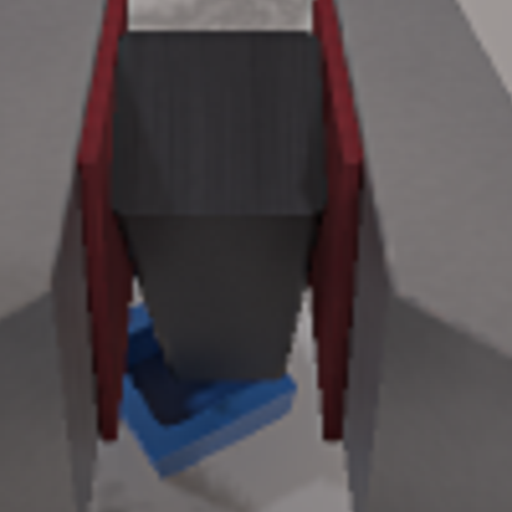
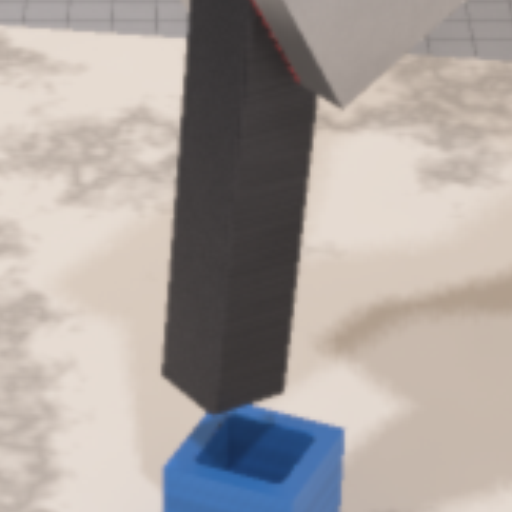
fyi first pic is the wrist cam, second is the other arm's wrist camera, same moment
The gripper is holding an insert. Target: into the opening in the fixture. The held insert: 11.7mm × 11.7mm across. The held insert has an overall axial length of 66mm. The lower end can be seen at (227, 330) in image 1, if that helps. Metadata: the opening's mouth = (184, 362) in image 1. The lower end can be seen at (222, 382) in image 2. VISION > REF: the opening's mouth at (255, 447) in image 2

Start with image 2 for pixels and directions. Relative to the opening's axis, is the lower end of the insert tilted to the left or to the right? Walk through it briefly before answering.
Lower end at (222, 382)
30 mm back along its center line: (243, 163)
If it were straight, that would be at (227, 166)
The difference has a component of 15.8 px to the right
At about 8.52 px/mm, that's 15.8 / 8.52 = 1.9 mm
Its tail end leans asin(1.9 / 30) = 4° that way, so its lower end points to the left
=> left

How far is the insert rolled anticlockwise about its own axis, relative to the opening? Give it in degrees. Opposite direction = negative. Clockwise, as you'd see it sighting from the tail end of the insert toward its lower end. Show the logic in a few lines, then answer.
Across its lower end, its midline runs from (184, 394) to (260, 370)
Matched to the opening, that would run from (203, 404) to (241, 361)
So it's rolled about 31° clockwise
=> -31

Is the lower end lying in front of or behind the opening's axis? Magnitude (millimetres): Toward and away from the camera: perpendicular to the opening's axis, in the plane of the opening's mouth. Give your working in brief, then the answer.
Image 2: lower end at (222, 382), opening at (255, 447)
Image 1: lower end at (227, 330), opening at (184, 362)
Let g be the gap along the axis, d the offset away from image 2's camera, and s the offset to the right in image 2
s ≈ -4.3 mm
In image 2 it looks 8.0 mm out along the axis: 0.83 g + 0.56 d = 8.0
In image 1 it looks 3.1 mm out along the axis: 0.23 g - 0.67 d - 0.7 s = 3.1
Solving: g = 7.9 mm, d = 2.6 mm
=> 2.6 mm behind

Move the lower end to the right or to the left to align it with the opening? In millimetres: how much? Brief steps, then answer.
Lower end at (222, 382), opening at (255, 447)
Gap along the axis ≈ 8.0 mm
Pushed straight in, it lands at (221, 435)
Its miss has a component of 33.8 px to the left
Scale that way ≈ 7.88 px/mm
Offset = 33.8 / 7.88 = 4.3 mm
=> 4.3 mm right
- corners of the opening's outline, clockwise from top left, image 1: (108, 343), (204, 296), (262, 379), (163, 430)
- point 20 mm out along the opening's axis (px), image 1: (179, 319)
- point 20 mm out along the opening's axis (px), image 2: (259, 310)
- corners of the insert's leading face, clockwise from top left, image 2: (158, 372), (233, 350), (287, 392), (211, 416)
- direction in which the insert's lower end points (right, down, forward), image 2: [-0.05, 0.79, 0.61]
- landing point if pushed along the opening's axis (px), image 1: (227, 347)

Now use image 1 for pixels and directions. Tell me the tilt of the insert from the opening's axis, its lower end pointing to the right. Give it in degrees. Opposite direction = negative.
1
